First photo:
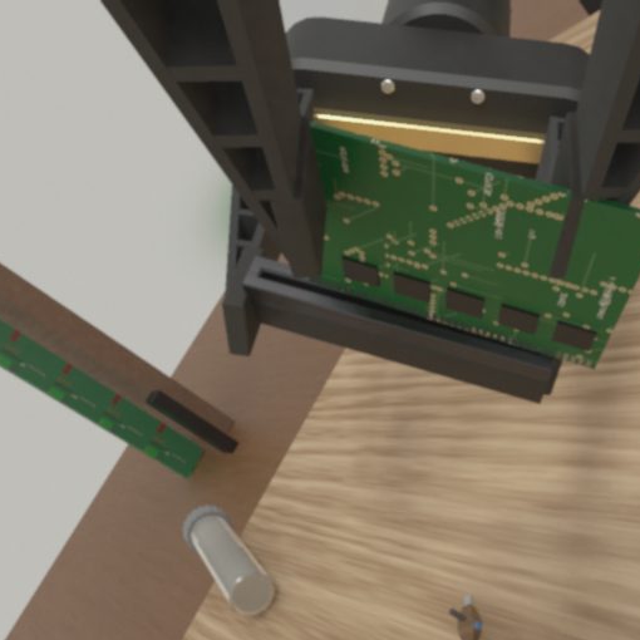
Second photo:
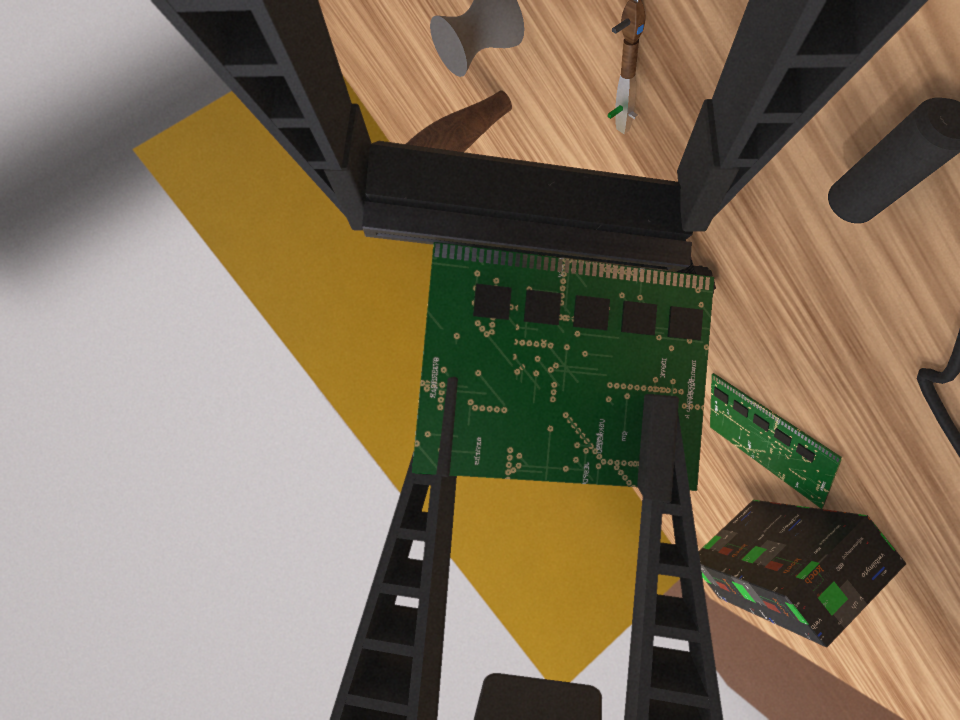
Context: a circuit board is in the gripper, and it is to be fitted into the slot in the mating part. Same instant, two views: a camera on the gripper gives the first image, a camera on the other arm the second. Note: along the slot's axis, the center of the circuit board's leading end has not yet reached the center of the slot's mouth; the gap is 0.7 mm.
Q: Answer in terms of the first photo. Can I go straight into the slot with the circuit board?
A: No. Move the circuit board 14 mm left and 4 mm farther from the camera. Then slide it straight in.
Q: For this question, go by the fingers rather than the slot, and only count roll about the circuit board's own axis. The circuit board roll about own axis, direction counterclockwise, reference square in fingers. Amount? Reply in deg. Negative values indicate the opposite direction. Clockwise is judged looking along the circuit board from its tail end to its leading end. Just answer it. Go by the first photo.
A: -19
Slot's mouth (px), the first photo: [396, 310]
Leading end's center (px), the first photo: [447, 321]
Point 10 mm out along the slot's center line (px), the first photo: [395, 290]
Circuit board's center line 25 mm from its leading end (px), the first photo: [450, 269]
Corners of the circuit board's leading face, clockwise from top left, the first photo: [317, 279], [588, 362], [587, 367], [315, 283]
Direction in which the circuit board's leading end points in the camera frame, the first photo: [0.07, 0.33, 0.94]
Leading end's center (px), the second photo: [578, 260]
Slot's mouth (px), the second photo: [527, 252]
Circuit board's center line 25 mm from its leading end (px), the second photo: [570, 349]
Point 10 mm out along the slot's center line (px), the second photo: [524, 287]
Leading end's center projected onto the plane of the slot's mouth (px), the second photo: [578, 257]
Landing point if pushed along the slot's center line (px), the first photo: [447, 323]
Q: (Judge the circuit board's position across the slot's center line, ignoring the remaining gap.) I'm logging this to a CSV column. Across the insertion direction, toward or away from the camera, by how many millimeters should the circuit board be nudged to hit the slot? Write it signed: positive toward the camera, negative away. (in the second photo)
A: 3
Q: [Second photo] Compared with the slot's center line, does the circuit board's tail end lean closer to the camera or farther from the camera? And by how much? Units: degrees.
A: 0°
